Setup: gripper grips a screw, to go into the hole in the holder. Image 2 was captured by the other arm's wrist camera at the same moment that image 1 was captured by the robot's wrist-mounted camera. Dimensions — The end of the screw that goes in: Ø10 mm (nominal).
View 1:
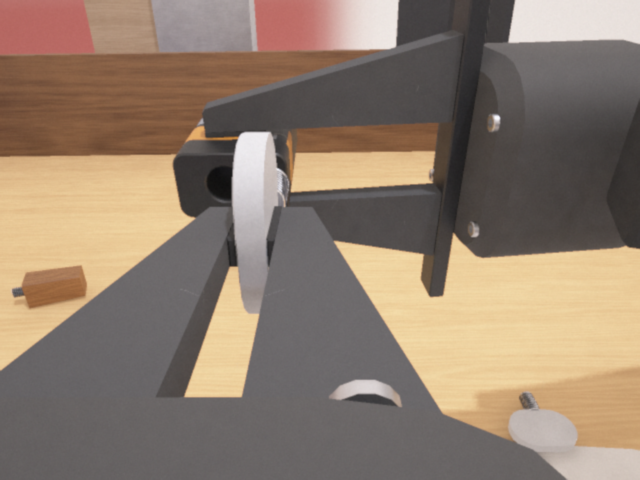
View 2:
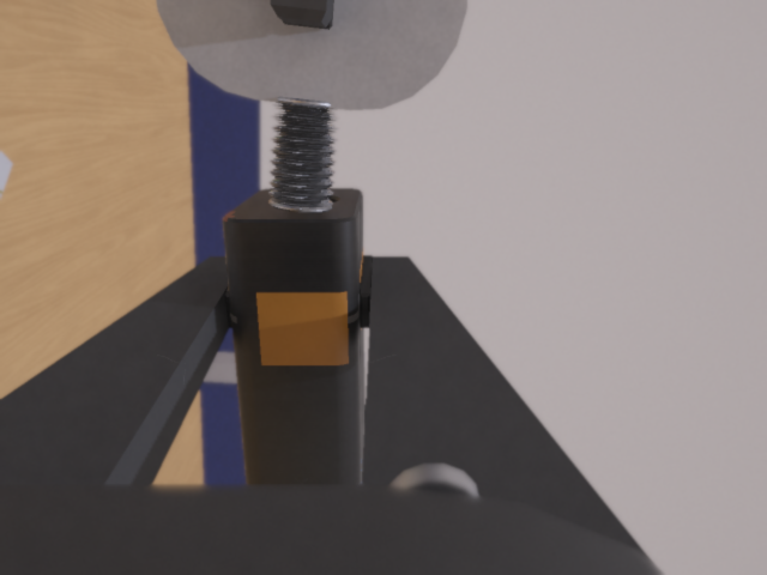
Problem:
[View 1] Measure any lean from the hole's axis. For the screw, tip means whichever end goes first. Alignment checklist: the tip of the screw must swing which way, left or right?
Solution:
left
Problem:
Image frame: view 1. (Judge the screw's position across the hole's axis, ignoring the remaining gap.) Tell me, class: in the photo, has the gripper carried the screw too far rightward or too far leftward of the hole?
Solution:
It has carried it too far rightward.
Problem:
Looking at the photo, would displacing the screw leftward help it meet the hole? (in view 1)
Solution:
Yes
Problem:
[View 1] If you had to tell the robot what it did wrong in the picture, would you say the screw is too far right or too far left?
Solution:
I'd say it's too far right.
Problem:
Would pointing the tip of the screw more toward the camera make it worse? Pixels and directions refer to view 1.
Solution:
No
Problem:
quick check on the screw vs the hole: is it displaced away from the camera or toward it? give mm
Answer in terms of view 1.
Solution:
toward the camera, 5.6 mm
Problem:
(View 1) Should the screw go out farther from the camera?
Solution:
Yes
